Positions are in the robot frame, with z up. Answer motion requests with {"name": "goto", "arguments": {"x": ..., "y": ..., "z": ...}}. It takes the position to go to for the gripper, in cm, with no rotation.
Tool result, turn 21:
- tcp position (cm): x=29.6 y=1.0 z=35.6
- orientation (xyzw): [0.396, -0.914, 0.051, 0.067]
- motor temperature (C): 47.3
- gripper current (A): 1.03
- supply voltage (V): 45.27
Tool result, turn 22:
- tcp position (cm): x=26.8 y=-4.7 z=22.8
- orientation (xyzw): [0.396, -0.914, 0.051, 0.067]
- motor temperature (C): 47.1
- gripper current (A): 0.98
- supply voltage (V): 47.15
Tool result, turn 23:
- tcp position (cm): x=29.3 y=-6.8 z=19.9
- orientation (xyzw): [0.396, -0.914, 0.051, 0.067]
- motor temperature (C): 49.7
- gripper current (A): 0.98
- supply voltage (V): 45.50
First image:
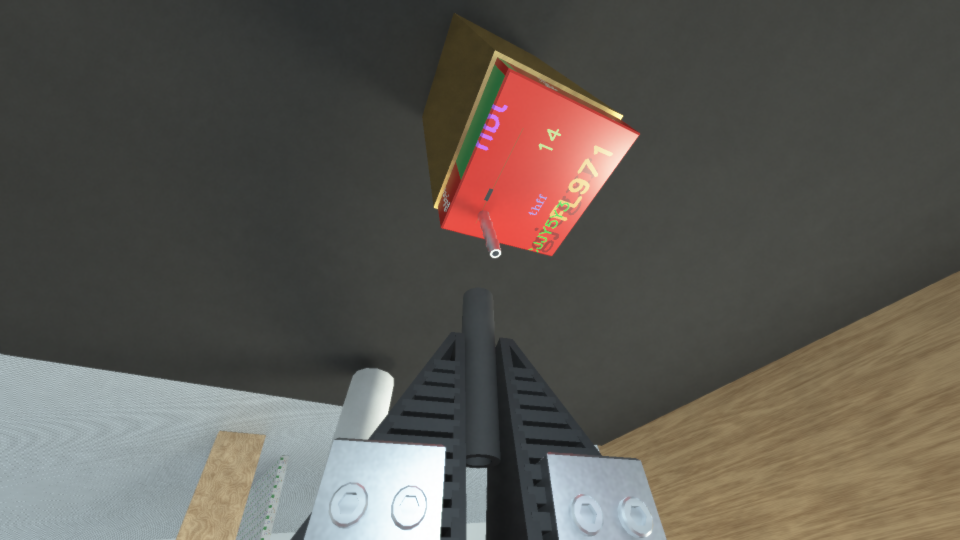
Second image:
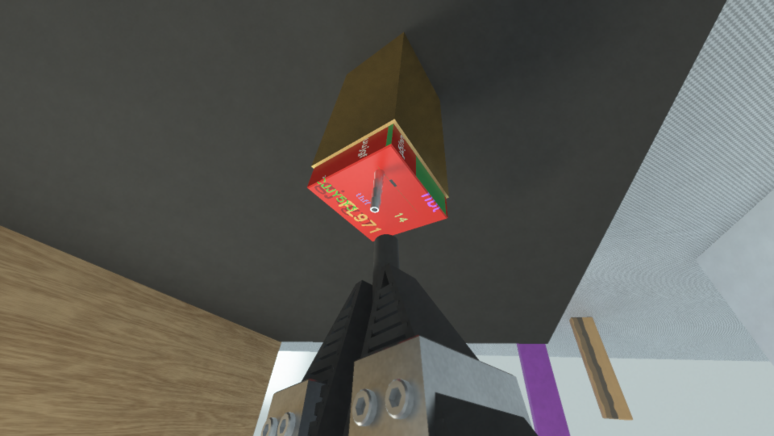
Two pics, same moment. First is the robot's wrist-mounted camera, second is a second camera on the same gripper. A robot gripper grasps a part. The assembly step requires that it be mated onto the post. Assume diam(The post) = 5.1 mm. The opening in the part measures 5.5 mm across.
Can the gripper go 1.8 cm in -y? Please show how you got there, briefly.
Now at x=29.3 y=-6.8 z=19.9
Move by x=0.0 y=-1.8 z=0.0
x: 29.3 + 0.0 = 29.3
y: -6.8 - 1.8 = -8.6
z: 19.9 + 0.0 = 19.9
So: {"name": "goto", "arguments": {"x": 29.3, "y": -8.6, "z": 19.9}}
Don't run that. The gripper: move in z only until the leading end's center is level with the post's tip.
{"name": "goto", "arguments": {"x": 29.3, "y": -6.8, "z": 17.8}}
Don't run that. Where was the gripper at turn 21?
x=29.6 y=1.0 z=35.6
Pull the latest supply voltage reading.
45.50 V
